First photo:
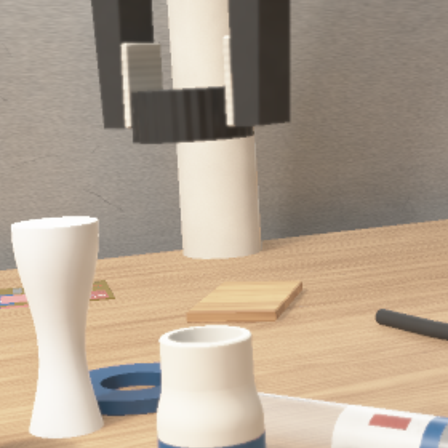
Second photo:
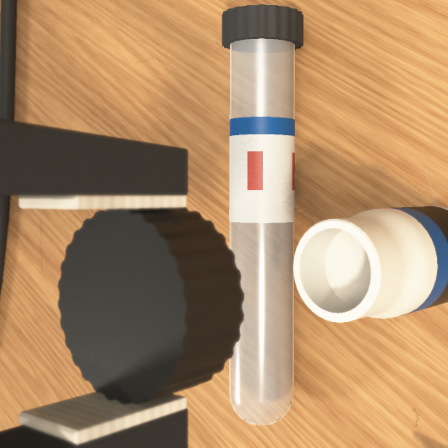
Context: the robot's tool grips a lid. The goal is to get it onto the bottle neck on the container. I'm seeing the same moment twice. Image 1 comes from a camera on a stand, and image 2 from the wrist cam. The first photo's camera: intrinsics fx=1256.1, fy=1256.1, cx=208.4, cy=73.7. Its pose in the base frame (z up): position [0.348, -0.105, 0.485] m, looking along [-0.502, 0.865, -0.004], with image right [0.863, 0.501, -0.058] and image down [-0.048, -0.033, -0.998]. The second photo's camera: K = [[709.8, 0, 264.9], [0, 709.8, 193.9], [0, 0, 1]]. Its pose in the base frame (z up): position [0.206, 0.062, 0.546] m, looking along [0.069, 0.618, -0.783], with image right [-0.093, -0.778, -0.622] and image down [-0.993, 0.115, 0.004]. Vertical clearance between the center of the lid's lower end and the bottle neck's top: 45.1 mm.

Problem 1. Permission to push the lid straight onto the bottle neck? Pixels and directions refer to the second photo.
Yes. It's lined up and straight, so slide it straight on.
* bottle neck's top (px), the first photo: x=205, y=335
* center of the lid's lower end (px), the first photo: x=193, y=138
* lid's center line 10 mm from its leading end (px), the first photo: x=191, y=95
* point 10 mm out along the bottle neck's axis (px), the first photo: x=202, y=291
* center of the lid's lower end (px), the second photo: x=175, y=295
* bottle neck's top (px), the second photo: x=334, y=270
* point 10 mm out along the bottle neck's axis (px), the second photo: x=305, y=275
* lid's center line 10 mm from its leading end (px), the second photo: x=125, y=304
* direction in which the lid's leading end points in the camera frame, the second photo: [0.62, -0.01, 0.78]
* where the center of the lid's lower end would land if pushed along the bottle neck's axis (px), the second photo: x=335, y=270
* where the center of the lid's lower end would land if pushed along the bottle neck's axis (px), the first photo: x=205, y=335
